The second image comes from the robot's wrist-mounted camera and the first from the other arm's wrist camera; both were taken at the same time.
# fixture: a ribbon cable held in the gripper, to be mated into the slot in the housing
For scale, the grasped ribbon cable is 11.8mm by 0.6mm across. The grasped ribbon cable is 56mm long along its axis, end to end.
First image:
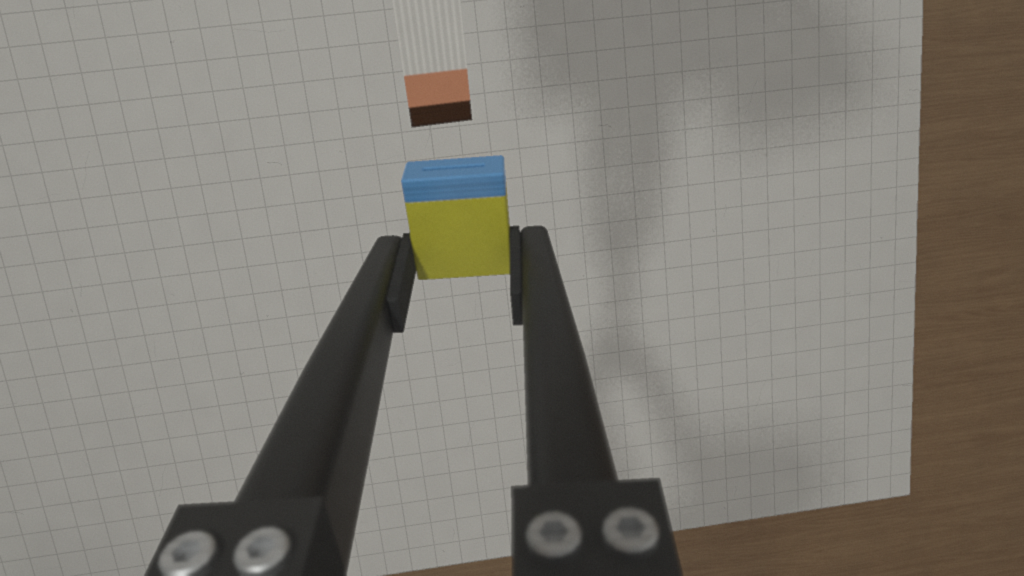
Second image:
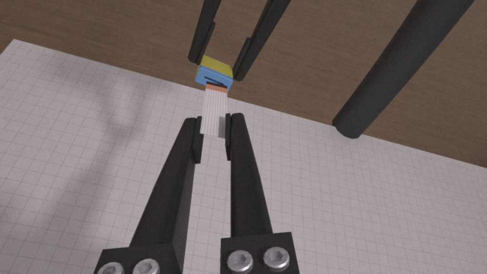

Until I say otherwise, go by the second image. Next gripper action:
Twist the ribbon cable 9° clockwise, as seen from its rear end. Shift the ribbon cable 1.8 mm to the left and 3.0 mm further from the camera. Then push it straight in.
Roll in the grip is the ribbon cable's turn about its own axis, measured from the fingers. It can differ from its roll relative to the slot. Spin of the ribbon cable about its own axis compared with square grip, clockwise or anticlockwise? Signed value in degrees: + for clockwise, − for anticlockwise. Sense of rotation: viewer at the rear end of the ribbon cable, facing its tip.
21
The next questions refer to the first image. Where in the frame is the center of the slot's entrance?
(453, 167)
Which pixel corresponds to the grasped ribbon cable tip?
(441, 123)
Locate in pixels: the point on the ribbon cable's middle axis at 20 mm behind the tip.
(428, 15)
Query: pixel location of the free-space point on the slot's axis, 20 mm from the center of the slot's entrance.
(441, 69)
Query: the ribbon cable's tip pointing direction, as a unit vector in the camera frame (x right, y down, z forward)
[0.07, 0.83, 0.55]
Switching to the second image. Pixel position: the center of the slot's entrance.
(213, 81)
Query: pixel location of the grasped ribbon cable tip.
(216, 83)
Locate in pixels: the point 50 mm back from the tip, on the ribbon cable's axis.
(213, 128)
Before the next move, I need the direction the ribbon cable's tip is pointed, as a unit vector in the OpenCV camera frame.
[-0.04, -0.52, 0.85]
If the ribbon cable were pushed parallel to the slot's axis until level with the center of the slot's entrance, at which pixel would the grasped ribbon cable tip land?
(217, 76)
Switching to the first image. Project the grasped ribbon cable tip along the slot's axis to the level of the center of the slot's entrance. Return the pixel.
(448, 174)
